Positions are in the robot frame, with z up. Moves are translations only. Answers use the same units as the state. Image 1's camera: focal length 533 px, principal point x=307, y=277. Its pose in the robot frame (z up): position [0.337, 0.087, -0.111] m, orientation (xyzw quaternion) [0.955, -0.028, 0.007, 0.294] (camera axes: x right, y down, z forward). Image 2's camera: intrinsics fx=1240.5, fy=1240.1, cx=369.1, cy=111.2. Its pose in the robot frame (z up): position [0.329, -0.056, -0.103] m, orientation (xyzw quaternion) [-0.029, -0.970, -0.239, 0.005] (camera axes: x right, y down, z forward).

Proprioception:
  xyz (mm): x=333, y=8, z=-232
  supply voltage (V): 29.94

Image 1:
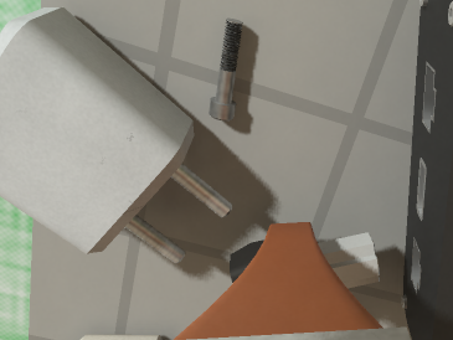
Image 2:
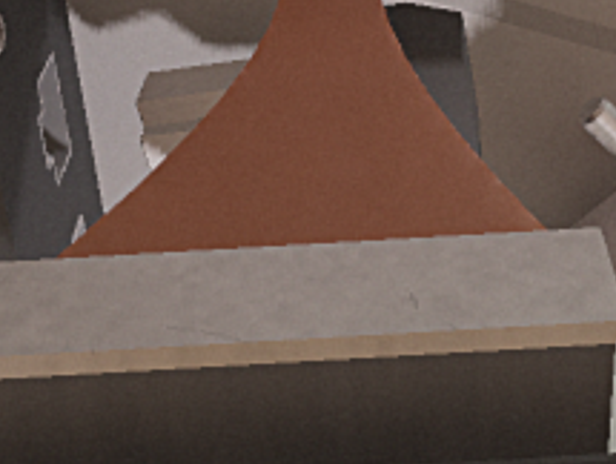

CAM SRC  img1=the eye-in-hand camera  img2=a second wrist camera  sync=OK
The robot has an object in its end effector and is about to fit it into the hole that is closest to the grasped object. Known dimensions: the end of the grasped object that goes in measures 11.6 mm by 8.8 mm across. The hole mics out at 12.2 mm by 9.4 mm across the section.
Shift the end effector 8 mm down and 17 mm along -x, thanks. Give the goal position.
x=316, y=8, z=-240
